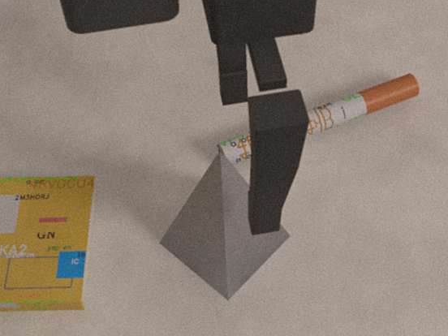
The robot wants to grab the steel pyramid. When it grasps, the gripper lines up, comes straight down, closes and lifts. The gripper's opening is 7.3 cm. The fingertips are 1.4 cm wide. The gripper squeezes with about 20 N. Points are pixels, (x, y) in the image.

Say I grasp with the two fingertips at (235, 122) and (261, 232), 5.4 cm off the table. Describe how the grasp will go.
It slips out as the fingers close.
